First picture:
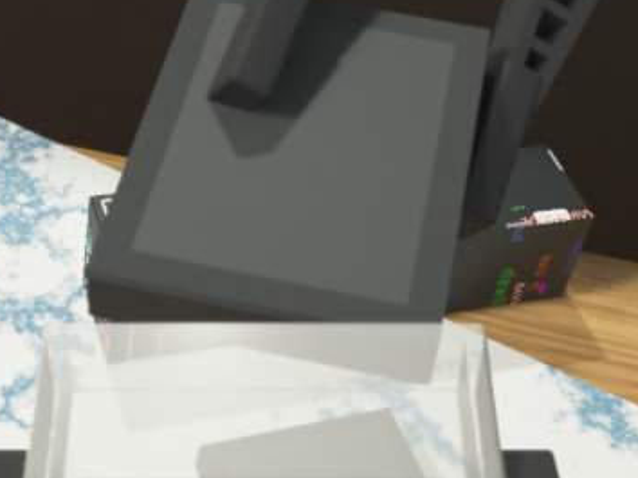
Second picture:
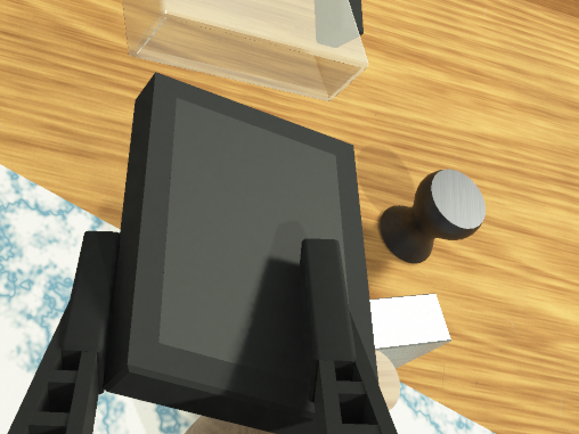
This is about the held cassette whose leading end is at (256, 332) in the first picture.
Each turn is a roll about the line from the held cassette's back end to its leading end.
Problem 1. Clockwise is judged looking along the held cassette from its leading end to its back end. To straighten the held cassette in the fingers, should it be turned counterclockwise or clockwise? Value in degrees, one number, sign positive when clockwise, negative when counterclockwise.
26.8
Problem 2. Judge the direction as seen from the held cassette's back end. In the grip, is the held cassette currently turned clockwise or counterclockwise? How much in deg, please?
clockwise, 26.8°
